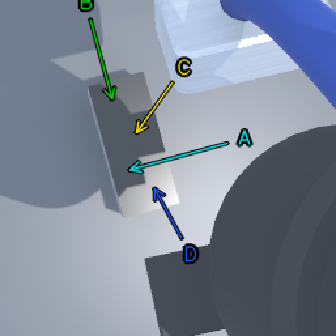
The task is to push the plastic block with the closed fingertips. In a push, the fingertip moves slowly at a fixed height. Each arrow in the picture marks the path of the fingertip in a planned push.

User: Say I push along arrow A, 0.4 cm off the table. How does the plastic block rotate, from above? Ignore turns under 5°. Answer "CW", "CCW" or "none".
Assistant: CW
